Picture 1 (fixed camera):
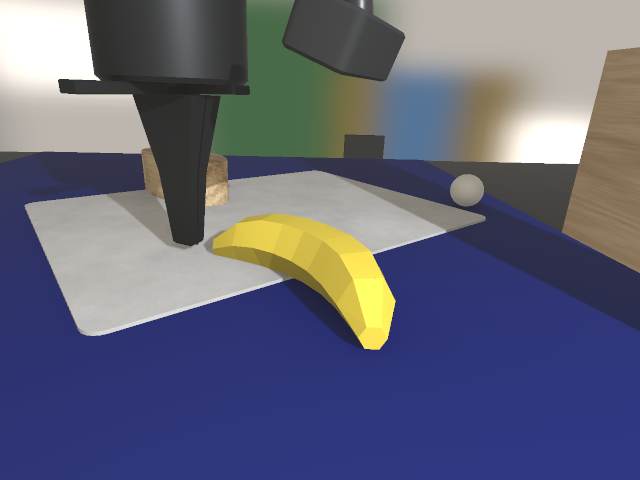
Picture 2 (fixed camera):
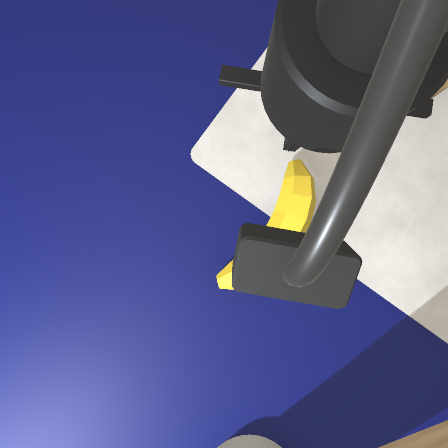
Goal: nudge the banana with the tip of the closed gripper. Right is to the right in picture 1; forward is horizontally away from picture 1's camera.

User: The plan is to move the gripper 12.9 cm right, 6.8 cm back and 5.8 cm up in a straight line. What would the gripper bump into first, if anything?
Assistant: The banana
